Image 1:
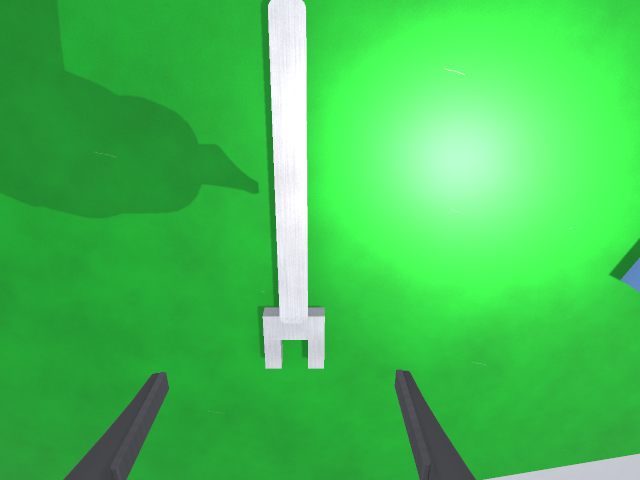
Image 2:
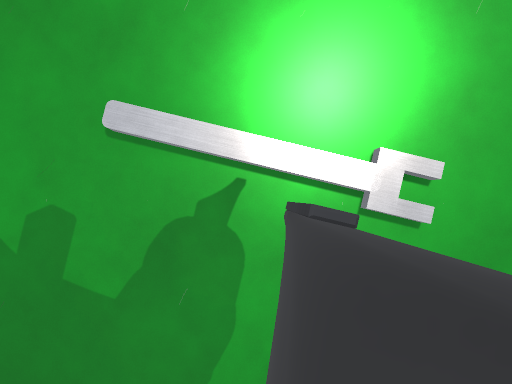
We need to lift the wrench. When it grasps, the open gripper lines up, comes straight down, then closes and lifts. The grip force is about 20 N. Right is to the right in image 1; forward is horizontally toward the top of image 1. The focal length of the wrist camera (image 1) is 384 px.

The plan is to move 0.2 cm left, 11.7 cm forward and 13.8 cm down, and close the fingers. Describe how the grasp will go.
It swings in the fingers, since they grip too far from its center of mass.
